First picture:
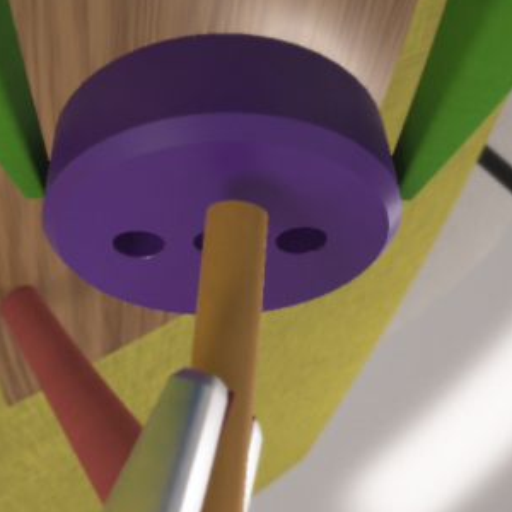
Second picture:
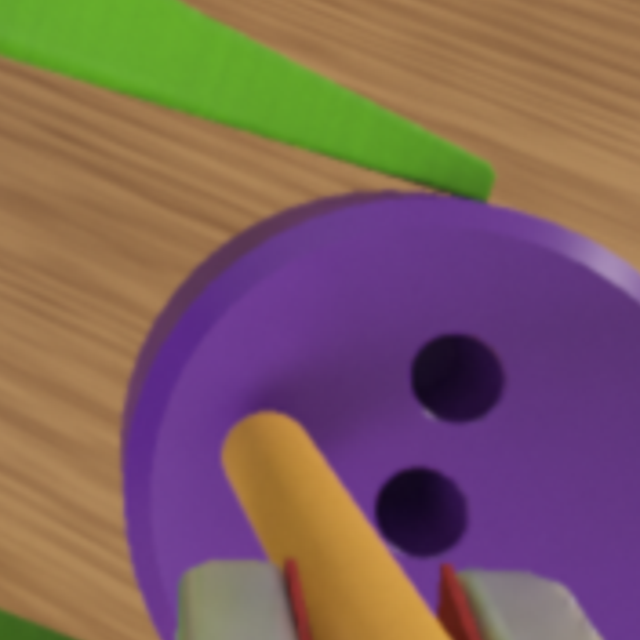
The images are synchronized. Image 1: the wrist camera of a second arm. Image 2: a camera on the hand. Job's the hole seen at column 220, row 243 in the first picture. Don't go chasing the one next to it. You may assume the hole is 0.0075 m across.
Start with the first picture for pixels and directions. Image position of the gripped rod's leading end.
(237, 214)
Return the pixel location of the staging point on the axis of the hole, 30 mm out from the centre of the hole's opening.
(225, 456)
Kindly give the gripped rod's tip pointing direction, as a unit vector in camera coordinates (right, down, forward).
[0.11, -0.94, 0.33]
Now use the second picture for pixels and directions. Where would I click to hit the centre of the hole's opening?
(421, 513)
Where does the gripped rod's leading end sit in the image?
(266, 455)
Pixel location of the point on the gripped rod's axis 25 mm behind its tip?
(365, 622)
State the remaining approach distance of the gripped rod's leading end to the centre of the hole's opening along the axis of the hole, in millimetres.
4 mm
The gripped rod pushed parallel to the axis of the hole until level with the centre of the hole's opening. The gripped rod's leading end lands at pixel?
(259, 441)
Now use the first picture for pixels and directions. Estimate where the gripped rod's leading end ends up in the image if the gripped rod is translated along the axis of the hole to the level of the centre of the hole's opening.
(235, 184)
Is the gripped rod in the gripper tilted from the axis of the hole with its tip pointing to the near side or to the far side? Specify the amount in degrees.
Near side, 7.6°
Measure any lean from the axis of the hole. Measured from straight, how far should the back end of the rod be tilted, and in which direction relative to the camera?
7.6°, toward the camera
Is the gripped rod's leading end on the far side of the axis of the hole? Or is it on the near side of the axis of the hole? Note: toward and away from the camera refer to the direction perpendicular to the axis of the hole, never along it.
Near side
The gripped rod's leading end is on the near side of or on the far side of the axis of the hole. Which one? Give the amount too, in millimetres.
Near side, 14 mm
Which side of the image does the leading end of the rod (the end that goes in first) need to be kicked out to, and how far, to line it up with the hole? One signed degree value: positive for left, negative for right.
6.7°
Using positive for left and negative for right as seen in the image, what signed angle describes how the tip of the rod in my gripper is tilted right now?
-6.7°
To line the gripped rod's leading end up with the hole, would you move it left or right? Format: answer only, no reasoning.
Left
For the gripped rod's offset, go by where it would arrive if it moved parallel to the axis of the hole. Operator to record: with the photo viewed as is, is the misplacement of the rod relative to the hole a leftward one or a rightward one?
Rightward
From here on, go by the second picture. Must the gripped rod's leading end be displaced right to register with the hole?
Yes
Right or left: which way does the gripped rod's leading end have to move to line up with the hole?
Right
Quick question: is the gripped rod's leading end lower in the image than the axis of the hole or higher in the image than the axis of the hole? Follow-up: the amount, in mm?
Higher, 5 mm
